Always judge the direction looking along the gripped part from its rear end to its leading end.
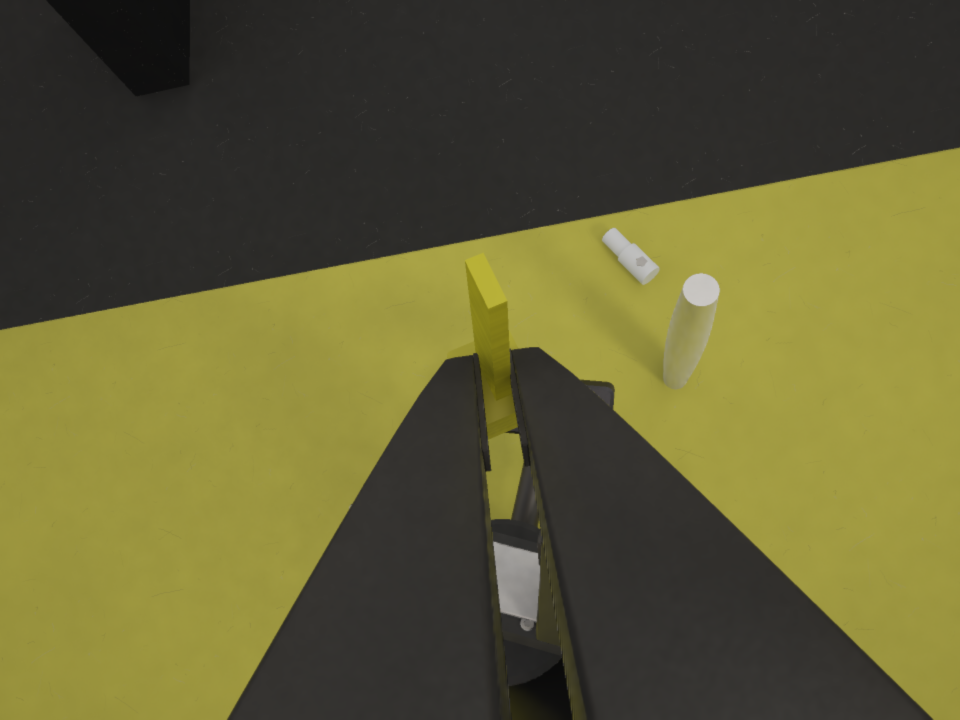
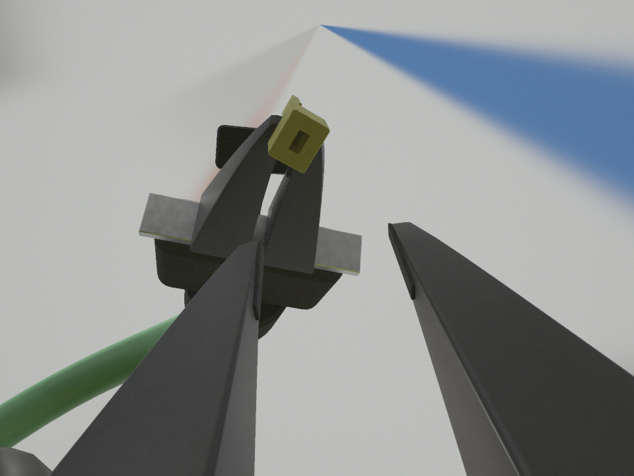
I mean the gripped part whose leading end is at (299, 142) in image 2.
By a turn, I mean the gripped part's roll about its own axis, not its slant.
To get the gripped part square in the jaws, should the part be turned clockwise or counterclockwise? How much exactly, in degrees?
clockwise, 17°
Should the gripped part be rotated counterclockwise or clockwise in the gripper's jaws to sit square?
clockwise
